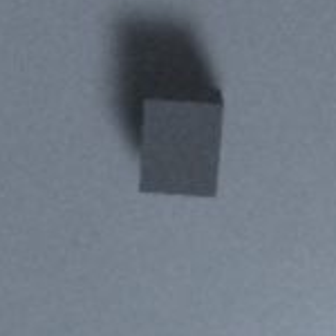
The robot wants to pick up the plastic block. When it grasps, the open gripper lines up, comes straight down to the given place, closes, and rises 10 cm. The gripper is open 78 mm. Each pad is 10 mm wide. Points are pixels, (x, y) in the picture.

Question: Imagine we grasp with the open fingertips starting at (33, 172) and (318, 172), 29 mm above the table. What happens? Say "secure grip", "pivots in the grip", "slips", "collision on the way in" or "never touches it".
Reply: never touches it
